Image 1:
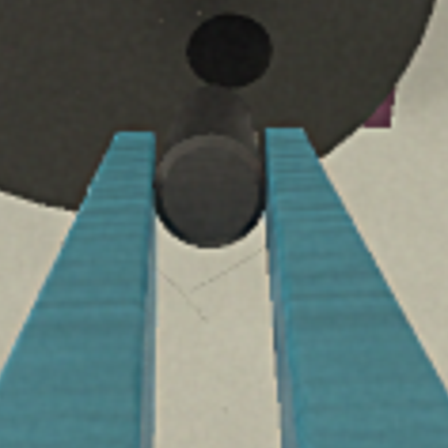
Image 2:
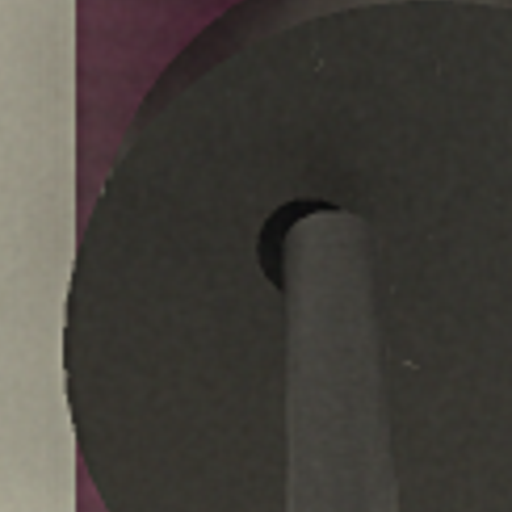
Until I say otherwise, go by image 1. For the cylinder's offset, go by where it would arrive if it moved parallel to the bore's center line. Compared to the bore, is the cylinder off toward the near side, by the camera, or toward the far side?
Toward the far side, 4.3 mm.
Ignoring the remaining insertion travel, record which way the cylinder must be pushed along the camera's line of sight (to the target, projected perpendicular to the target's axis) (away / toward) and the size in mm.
Toward, 4.3 mm
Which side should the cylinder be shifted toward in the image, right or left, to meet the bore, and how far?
Right, 2.6 mm
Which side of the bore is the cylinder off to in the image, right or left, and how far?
Left, 2.6 mm
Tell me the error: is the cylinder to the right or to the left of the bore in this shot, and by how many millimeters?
To the left, 2.6 millimeters
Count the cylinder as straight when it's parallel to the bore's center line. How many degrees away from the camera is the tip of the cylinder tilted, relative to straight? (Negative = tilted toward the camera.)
25°
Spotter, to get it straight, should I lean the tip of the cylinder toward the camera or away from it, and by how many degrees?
Toward the camera, 25°
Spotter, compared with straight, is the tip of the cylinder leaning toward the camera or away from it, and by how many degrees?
Away from the camera, 25°
